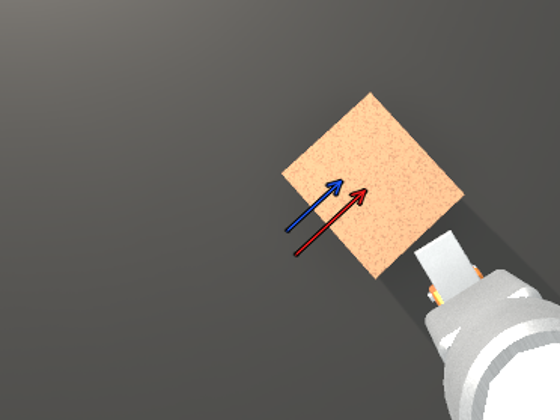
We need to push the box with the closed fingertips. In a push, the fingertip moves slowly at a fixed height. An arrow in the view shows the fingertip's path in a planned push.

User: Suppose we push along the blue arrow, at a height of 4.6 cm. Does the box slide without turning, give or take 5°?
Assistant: No.
